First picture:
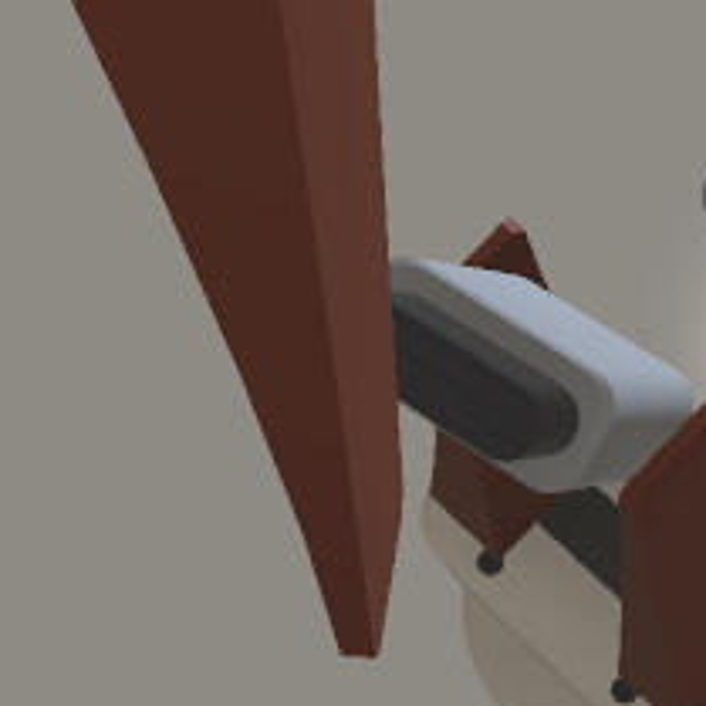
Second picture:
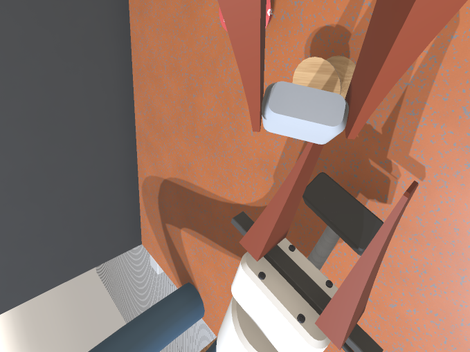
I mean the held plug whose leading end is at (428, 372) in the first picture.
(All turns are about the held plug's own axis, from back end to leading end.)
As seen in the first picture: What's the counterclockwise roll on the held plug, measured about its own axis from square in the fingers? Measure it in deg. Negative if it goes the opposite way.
10
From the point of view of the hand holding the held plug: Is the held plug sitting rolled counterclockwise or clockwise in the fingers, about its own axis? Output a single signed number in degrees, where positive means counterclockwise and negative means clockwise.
-10
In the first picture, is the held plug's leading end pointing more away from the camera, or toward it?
toward
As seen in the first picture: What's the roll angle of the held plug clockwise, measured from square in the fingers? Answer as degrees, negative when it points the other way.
-10
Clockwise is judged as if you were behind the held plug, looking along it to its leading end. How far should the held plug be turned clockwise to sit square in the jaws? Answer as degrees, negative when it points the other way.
-10
